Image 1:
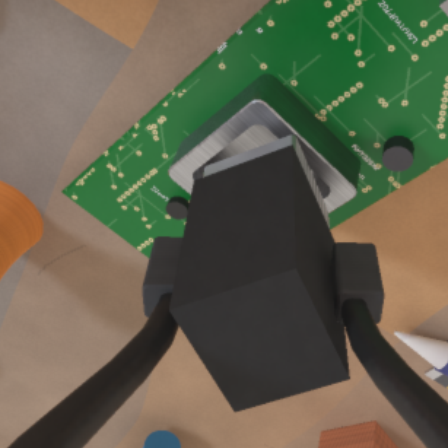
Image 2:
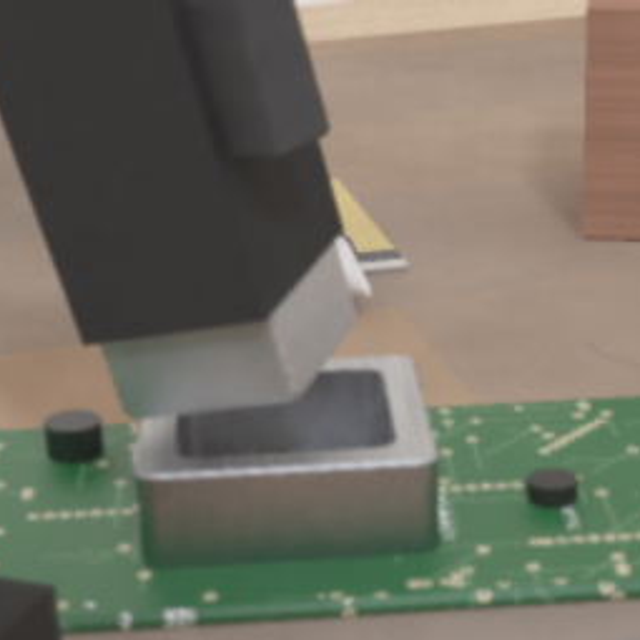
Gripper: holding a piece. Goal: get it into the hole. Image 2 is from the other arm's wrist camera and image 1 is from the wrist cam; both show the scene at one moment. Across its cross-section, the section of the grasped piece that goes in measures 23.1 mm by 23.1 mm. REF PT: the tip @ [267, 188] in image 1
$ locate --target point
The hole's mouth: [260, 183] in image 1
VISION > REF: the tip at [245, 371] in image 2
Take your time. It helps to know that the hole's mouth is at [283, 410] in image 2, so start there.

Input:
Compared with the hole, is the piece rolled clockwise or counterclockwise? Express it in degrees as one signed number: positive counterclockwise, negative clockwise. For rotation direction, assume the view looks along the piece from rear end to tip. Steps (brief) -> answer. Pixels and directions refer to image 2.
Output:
Across its tip, its midline runs from [165, 381] to [327, 360]
Matched to the hole, that would run from [158, 395] to [332, 346]
So it's rolled about 22° clockwise
=> -22
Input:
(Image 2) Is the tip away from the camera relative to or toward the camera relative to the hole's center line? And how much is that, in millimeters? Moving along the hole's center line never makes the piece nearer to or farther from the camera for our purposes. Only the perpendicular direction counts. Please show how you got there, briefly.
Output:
Image 2: tip at [245, 371], hole at [283, 410]
Image 1: tip at [267, 188], hole at [260, 183]
Let g be the gap along the axis, d the offset away from image 2's camera, and s the offset to the right in image 2
s ≈ -4.3 mm
In image 2 it looks 5.0 mm out along the axis: 0.93 g + 0.37 d = 5.0
In image 1 it looks 1.9 mm across the axis (right is positive): 0.86 d - 0.51 s = 1.9
Solving: g = 5.5 mm, d = -0.3 mm
=> 0.3 mm toward
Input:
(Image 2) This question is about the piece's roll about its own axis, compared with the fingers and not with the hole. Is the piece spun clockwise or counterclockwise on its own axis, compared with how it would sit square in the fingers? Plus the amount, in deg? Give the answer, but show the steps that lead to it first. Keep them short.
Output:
Across its tip, its midline runs from [165, 381] to [327, 360]
Square in the fingers, that would run from [186, 364] to [307, 377]
So it's rolled about 24° counterclockwise
=> 24 degrees counterclockwise
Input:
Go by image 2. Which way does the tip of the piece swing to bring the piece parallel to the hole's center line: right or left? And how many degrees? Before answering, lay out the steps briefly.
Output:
Tip at [245, 371]
30 mm back along its center line: [167, 129]
If it were straight, that would be at [227, 120]
The difference has a component of 60.9 px left
At about 8.86 px/mm, that's 60.9 / 8.86 = 6.9 mm
Its rear end leans asin(6.9 / 30) = 13° that way, so its tip points right
=> 13 degrees left
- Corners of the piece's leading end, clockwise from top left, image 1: [206, 166], [293, 134], [326, 210], [244, 238]
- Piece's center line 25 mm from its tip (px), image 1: [265, 247]
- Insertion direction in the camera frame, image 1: [0.16, -0.70, 0.70]
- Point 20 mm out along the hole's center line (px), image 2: [273, 251]
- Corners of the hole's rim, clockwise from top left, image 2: [177, 377], [381, 367], [398, 446], [173, 459]
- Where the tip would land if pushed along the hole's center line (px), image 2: [248, 413]
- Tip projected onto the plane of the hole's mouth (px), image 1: [271, 174]
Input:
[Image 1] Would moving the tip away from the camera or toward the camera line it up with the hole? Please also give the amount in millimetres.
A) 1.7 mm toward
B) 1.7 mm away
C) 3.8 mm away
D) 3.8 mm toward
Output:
C
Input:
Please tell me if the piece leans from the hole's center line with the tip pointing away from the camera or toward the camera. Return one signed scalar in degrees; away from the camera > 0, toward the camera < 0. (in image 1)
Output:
11
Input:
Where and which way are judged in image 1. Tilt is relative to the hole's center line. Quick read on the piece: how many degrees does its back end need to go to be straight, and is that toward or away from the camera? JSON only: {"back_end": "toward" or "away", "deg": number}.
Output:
{"back_end": "away", "deg": 11}
